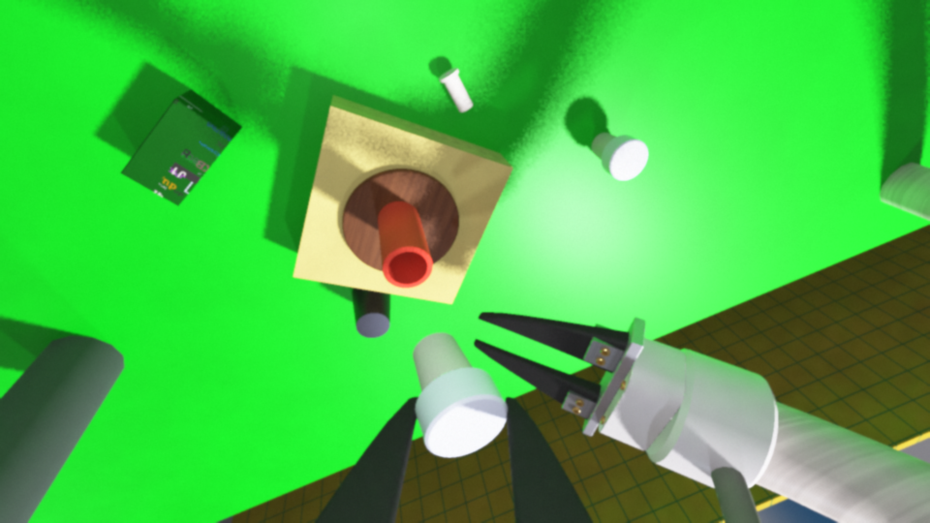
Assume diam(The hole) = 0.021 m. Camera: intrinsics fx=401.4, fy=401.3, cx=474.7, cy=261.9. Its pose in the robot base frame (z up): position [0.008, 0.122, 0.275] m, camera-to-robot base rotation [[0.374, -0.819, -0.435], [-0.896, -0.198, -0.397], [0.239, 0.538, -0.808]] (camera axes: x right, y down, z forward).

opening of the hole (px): (408, 268)
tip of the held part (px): (435, 350)
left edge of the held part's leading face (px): (412, 357)
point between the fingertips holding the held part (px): (462, 401)
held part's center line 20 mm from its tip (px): (451, 387)
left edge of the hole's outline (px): (388, 272)
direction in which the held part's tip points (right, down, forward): [-0.37, -0.51, 0.78]
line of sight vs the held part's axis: 47 degrees
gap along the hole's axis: 67.3 mm
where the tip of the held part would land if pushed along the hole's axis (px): (415, 260)
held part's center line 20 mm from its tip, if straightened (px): (443, 390)
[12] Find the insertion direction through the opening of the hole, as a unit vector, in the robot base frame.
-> [0.00, 0.00, -1.00]
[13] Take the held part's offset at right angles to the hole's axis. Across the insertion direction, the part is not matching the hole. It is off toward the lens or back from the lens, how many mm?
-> Toward the lens, 4.2 mm.
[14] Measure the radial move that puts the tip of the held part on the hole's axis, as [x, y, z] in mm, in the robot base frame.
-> [-5.8, 2.1, 0.0]
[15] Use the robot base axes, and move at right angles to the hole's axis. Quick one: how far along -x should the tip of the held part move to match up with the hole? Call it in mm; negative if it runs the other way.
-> 5.8
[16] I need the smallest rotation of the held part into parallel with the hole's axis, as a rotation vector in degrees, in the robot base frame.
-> [-7, -3, 0]
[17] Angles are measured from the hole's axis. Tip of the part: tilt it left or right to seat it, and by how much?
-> Right by 8°
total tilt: 8 degrees
